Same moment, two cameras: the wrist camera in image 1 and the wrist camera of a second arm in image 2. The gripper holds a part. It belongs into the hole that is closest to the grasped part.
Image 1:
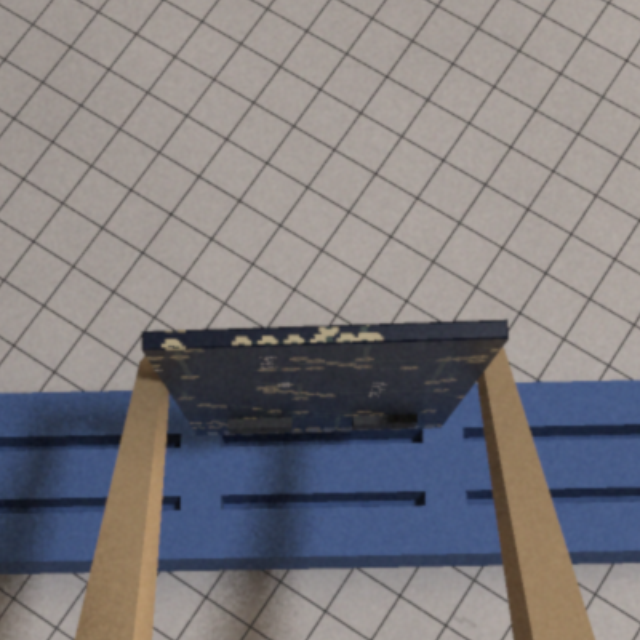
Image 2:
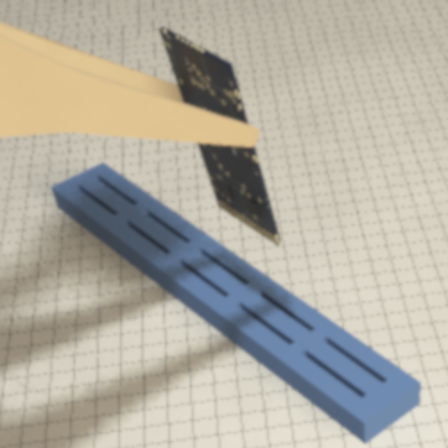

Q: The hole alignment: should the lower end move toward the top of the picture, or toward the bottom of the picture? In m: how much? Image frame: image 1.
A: up, 0.0002 m
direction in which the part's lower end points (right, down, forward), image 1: [0.01, 0.17, 0.99]
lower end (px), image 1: (318, 425)
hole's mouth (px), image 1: (323, 500)
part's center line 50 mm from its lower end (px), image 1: (323, 361)
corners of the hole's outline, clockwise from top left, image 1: (220, 494), (425, 491), (425, 505), (220, 509)
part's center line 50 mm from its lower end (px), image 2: (207, 89)
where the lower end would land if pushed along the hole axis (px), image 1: (322, 501)
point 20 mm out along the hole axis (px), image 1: (321, 467)
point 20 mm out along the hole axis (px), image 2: (257, 278)
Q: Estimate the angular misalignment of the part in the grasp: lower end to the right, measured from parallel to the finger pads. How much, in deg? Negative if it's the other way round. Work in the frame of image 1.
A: -0.9
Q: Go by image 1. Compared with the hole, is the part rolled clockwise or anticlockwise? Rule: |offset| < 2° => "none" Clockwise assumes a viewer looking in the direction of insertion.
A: none
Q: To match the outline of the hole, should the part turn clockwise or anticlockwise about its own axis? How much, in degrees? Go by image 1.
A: clockwise, 0.8°
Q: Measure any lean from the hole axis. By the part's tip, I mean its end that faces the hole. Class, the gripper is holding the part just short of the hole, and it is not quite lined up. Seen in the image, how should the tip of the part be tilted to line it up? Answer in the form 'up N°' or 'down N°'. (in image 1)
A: down 9.1°
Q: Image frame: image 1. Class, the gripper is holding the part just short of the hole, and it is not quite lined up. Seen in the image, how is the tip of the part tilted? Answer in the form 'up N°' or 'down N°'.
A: up 9.1°
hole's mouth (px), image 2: (264, 322)
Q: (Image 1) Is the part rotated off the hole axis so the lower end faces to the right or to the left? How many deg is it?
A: left, 1.1°
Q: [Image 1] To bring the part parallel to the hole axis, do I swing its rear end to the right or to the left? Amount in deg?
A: left, 1.1°
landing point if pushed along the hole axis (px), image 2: (263, 323)
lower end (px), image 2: (249, 225)
